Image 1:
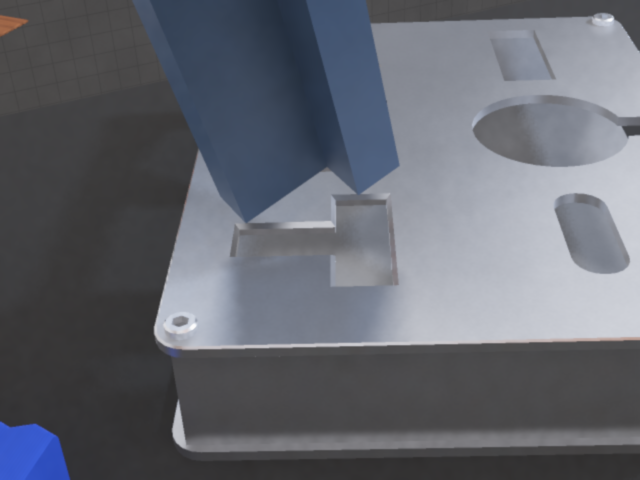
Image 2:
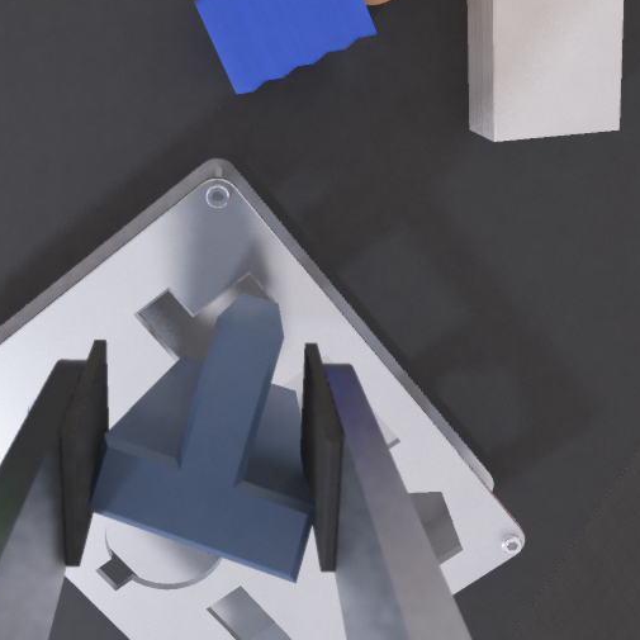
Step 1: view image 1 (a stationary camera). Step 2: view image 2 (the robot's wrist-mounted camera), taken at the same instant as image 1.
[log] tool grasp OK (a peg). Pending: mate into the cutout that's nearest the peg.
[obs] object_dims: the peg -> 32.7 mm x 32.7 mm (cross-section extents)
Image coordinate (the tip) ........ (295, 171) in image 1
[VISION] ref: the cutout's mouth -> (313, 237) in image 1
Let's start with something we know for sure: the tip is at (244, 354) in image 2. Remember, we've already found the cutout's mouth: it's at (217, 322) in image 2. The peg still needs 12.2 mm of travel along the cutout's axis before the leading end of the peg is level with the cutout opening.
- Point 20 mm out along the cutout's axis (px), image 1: (308, 157)
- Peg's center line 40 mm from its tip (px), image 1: (247, 30)
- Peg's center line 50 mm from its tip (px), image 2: (235, 382)
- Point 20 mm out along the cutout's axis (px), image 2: (217, 353)
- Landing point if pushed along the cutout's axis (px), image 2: (243, 335)
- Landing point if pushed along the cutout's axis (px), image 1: (298, 218)
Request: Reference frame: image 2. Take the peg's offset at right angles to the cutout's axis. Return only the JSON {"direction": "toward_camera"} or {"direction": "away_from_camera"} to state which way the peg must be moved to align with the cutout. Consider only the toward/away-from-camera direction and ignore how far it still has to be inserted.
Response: {"direction": "toward_camera"}
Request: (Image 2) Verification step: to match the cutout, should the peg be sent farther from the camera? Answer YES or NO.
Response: NO
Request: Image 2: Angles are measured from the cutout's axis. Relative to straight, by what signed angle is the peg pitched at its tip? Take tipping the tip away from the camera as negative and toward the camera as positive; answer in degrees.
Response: -20°
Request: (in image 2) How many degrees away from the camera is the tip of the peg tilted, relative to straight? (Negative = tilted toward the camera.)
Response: 20°
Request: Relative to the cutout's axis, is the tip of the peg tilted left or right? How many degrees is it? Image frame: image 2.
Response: Right, 3°
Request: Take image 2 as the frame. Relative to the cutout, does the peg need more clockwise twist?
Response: Yes.
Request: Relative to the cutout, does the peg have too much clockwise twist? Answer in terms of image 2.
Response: No.
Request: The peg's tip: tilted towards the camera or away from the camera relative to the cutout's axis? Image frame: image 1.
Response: Away
